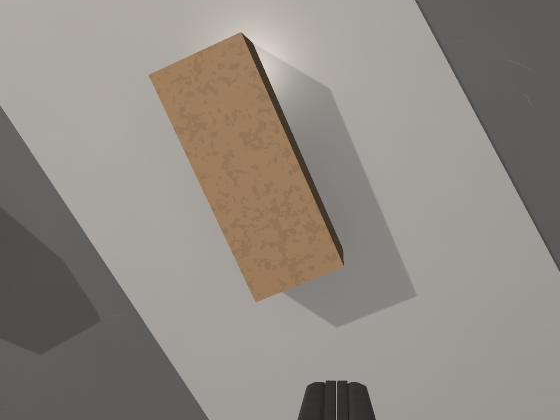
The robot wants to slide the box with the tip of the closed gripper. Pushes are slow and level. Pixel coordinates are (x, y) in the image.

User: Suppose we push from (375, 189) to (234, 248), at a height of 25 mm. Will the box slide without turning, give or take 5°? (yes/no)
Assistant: no
